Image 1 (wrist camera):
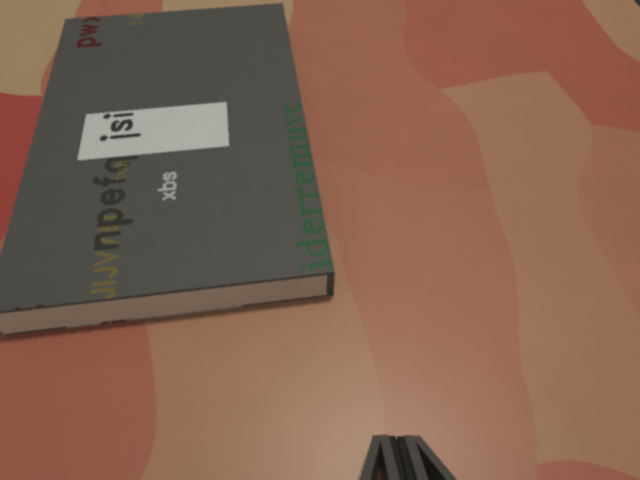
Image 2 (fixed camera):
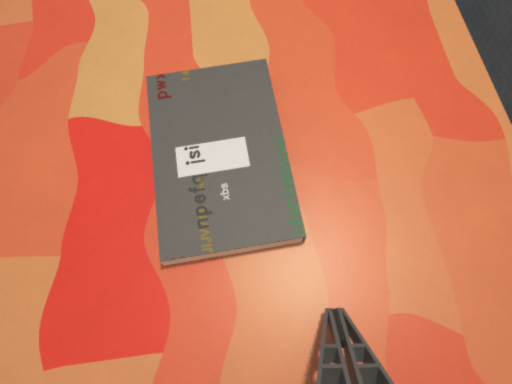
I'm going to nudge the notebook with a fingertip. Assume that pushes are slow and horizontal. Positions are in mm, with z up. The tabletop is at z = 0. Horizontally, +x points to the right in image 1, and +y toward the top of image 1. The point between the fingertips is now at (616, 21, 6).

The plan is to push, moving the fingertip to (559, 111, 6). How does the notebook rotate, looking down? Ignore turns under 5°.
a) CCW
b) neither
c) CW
b

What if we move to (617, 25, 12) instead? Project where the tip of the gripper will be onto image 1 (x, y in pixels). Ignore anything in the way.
(399, 419)
